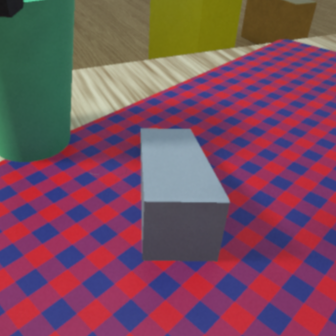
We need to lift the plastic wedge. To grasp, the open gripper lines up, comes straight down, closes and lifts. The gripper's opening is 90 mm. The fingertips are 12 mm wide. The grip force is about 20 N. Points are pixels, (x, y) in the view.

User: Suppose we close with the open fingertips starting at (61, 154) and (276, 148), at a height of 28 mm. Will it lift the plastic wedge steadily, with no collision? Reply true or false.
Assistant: false
